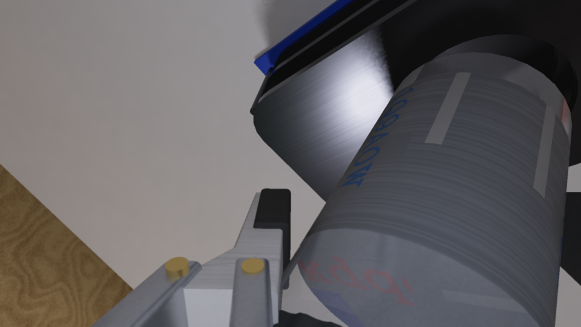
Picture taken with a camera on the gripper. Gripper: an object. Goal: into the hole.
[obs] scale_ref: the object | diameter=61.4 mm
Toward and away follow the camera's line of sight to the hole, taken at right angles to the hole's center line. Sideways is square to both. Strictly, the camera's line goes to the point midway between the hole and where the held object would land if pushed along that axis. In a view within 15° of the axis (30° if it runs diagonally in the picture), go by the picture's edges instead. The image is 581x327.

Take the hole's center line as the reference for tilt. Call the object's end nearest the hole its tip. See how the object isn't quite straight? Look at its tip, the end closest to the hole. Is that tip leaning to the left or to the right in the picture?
Right
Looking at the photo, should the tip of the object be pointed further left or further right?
It should be pointed further left.
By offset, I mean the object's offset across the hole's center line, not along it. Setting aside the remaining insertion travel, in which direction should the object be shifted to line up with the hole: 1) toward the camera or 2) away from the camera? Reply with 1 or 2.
2
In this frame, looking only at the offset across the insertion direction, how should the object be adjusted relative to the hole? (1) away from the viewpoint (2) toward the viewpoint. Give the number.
1
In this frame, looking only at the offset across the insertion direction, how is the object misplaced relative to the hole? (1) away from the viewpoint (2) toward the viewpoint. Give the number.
2
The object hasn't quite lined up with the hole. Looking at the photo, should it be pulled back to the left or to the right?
It should be pulled back to the right.
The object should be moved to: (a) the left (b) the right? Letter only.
b
